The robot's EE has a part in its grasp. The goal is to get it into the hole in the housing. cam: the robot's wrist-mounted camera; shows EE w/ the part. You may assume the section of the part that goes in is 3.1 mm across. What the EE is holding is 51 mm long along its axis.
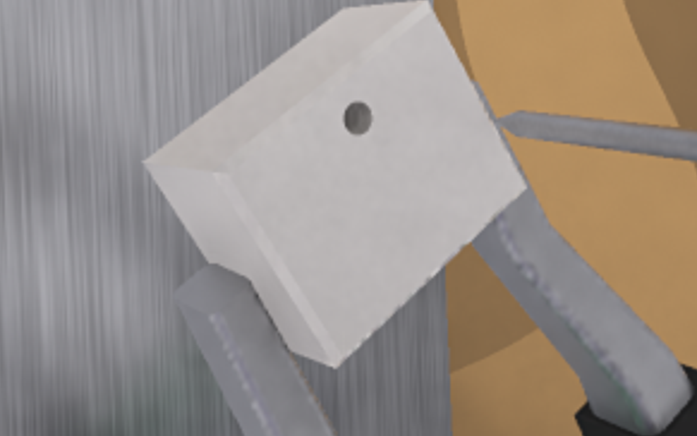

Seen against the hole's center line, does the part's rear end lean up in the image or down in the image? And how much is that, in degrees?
Down, 3°

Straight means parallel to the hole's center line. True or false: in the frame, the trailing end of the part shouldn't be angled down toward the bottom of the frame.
True

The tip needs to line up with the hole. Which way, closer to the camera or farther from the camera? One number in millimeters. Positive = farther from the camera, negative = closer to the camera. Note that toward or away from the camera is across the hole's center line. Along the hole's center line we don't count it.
-20

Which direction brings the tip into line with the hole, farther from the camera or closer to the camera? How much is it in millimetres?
Closer, 20 mm

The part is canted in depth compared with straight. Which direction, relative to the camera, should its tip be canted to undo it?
Toward the camera

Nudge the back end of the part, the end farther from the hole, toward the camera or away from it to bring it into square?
Away from it

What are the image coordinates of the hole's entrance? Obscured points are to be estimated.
(358, 118)

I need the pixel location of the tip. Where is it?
(496, 120)

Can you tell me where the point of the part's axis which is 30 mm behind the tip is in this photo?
(680, 143)

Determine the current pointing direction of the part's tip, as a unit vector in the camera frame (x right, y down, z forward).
[-0.48, -0.07, 0.88]

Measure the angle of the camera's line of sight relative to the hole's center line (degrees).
33°

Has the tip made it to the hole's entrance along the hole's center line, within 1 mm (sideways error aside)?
Yes

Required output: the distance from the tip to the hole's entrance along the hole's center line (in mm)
0 mm

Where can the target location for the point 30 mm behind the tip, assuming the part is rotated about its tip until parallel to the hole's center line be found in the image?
(693, 128)

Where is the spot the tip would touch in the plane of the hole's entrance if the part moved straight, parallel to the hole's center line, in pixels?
(495, 120)

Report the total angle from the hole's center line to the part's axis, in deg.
4°

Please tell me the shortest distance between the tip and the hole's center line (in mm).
20 mm
